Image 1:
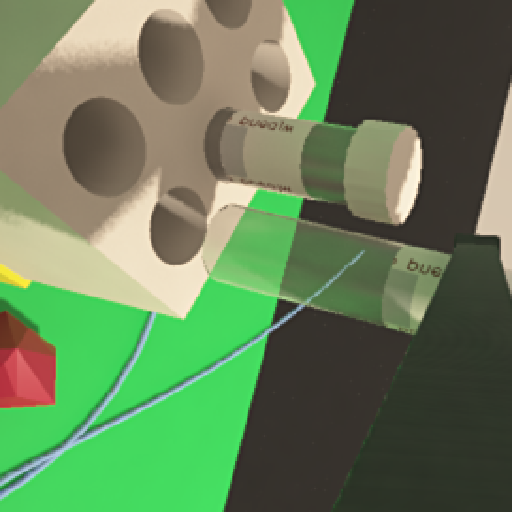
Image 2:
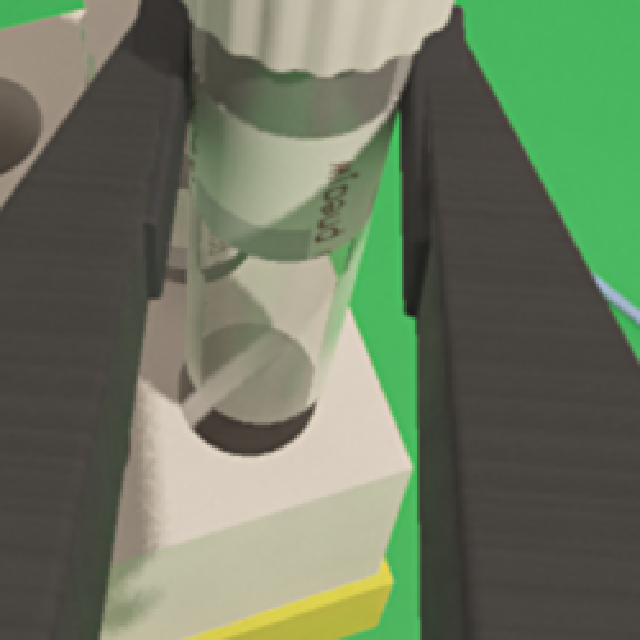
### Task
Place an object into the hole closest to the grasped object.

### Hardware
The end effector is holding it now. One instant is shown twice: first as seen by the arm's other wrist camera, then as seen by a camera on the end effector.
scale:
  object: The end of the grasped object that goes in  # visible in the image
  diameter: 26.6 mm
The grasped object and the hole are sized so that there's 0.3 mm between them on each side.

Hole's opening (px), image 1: (180, 226)
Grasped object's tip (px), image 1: (226, 242)
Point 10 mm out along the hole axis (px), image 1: (205, 232)
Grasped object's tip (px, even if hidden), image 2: (259, 354)
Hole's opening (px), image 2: (248, 387)
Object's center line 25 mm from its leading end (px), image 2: (267, 293)
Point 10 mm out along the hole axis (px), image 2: (248, 367)
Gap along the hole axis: 18 mm
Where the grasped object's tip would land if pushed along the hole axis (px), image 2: (257, 392)
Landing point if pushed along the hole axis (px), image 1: (180, 232)
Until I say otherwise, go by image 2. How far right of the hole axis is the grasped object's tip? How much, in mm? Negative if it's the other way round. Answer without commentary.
2
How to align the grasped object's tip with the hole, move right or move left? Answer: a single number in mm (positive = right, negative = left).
-2
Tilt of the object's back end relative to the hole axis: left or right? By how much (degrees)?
2 degrees right
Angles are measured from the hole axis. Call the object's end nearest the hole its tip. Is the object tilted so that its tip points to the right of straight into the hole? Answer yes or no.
no
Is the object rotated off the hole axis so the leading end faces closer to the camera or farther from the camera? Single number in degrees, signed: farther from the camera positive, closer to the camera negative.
0
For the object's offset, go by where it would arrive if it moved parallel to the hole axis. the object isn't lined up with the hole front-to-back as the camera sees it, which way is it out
forward, toward the camera
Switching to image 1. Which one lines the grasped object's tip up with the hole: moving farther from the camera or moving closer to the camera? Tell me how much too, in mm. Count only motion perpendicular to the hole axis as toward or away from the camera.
1 mm closer
